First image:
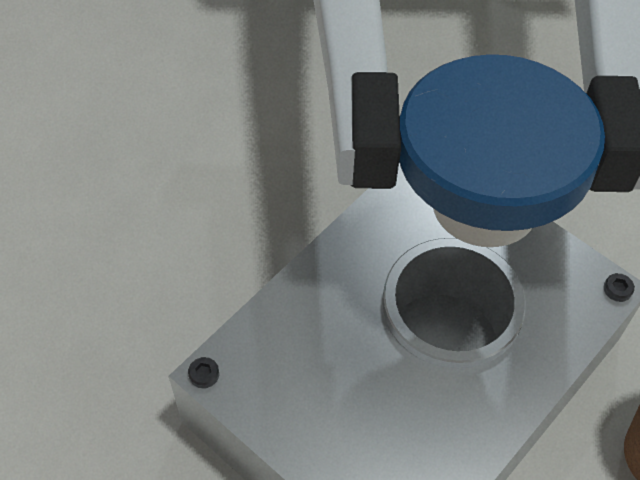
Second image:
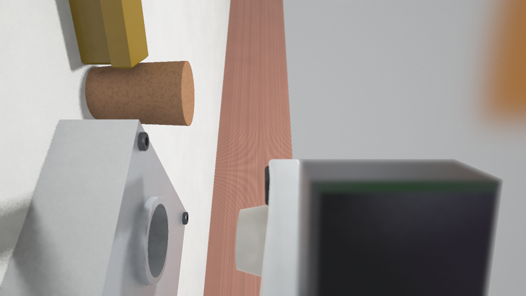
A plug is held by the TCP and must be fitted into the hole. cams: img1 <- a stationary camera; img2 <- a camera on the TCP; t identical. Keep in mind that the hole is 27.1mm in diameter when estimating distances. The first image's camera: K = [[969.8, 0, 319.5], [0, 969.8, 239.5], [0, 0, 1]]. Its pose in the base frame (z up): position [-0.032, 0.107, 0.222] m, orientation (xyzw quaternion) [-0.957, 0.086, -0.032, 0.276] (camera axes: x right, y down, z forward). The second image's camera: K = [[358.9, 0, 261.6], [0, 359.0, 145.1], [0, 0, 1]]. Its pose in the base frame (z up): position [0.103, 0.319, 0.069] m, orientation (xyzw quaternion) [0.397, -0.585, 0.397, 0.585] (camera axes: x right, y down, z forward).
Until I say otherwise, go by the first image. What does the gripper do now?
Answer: Swing the plug's rear end 2° right and 3° toward the camera, pivoting on its leading end. Shift the plug 1.0 mm left and 5.0 mm toward the camera. Then slide it straight in.

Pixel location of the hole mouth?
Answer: (454, 297)

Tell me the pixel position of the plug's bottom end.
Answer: (485, 204)

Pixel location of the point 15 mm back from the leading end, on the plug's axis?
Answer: (495, 155)

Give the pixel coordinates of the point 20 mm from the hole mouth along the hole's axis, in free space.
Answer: (467, 250)

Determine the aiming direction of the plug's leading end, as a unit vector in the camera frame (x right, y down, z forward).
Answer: [0.01, 0.58, 0.81]

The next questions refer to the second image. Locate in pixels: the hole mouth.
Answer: (159, 239)

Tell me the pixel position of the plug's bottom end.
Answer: (239, 239)

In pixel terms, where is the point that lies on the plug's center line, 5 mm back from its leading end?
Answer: (252, 239)

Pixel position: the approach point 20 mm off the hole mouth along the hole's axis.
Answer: (211, 239)

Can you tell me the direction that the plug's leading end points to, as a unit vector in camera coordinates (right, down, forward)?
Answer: [-1.00, -0.03, 0.05]

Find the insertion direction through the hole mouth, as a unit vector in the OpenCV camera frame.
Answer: [-1.00, 0.00, 0.00]

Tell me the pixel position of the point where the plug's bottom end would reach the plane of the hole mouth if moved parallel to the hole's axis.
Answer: (155, 239)

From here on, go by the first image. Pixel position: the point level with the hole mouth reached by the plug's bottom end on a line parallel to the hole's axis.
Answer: (463, 280)

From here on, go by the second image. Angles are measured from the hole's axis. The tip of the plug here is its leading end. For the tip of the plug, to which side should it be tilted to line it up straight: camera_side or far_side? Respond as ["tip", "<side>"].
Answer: ["tip", "camera_side"]
